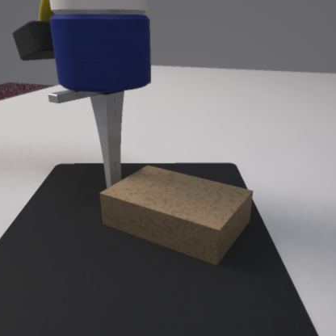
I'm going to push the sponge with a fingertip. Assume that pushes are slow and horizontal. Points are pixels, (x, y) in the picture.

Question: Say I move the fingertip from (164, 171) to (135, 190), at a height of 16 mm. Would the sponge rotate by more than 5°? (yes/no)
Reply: yes
